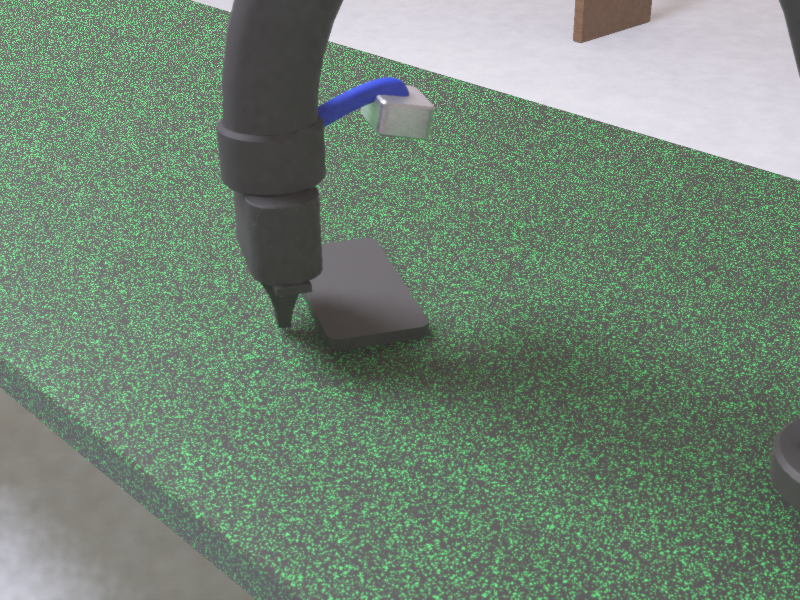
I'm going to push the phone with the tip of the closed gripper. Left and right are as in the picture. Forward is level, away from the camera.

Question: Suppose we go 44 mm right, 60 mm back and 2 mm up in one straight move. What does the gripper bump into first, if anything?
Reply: Nothing
